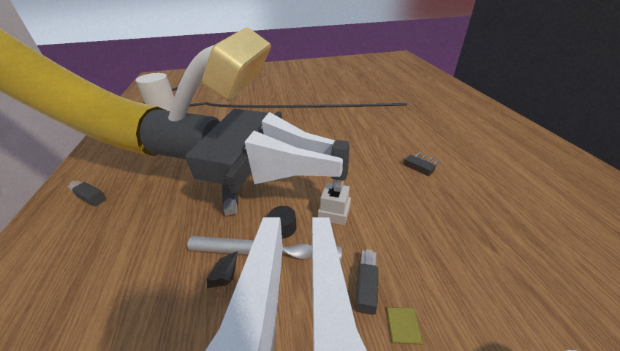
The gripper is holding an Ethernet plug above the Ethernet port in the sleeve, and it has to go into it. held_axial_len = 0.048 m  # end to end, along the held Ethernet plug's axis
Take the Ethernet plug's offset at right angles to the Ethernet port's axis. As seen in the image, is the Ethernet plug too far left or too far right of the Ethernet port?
Too far right
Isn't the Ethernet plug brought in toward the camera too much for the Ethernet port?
No
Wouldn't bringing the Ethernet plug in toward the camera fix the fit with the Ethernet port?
Yes
